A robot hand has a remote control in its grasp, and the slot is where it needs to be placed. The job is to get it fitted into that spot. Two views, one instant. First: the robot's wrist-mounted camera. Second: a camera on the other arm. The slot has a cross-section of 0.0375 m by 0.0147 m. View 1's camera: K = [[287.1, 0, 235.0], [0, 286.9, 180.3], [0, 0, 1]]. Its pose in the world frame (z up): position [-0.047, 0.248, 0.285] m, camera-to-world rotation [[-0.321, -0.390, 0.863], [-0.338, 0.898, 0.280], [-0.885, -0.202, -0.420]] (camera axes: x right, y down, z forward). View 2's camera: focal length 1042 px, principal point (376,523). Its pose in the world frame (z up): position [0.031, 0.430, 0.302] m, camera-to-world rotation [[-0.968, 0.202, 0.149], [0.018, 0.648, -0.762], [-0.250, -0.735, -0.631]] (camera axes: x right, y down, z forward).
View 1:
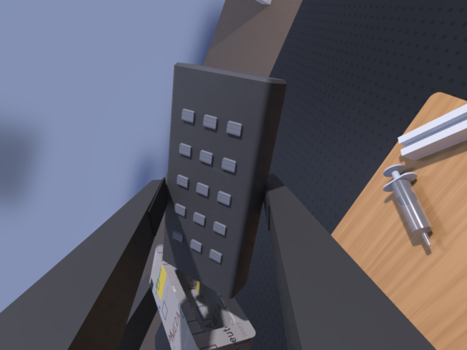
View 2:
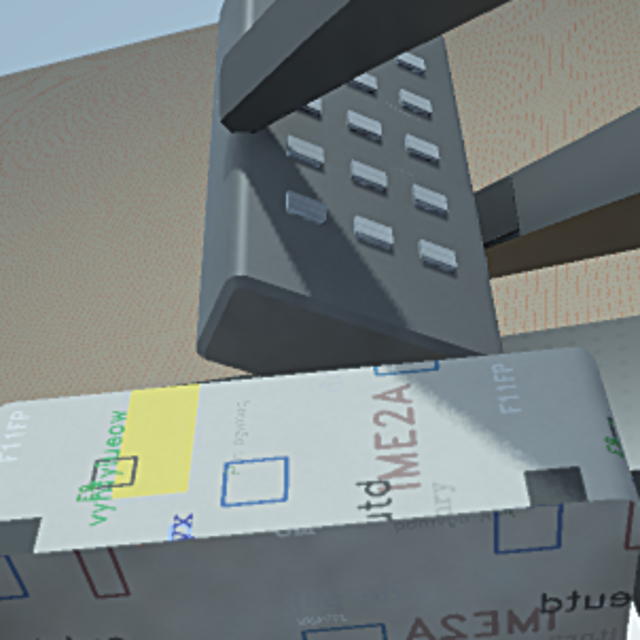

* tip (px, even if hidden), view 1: (203,271)
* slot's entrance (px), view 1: (202,293)
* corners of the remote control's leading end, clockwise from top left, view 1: (163,260), (181,248), (244,282), (229,299)
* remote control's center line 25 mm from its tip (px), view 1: (209,221)
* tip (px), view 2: (354,365)
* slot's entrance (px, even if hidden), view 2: (358,453)
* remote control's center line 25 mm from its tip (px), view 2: (346,236)
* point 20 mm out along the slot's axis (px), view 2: (353,347)
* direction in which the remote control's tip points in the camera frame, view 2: [0.06, 0.79, -0.61]
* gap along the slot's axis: 12.7 mm
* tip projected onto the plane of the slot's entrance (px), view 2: (358,435)
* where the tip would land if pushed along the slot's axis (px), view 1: (197,294)
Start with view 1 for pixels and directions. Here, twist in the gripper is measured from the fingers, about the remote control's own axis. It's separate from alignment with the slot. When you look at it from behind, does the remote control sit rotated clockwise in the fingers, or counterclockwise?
clockwise
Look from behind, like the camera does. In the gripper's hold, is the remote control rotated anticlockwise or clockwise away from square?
It's rotated clockwise by 31 degrees.
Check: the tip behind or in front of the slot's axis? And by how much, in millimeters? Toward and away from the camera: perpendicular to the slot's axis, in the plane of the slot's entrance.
1.6 mm in front
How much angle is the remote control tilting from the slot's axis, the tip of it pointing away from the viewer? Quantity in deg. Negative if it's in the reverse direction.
3
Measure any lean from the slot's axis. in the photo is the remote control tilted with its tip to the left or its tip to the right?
right
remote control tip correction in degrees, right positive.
-6
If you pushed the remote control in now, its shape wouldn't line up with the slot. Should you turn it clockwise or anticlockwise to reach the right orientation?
Turn it clockwise.
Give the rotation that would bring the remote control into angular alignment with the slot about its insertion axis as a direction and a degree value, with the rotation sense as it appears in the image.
clockwise 31 deg
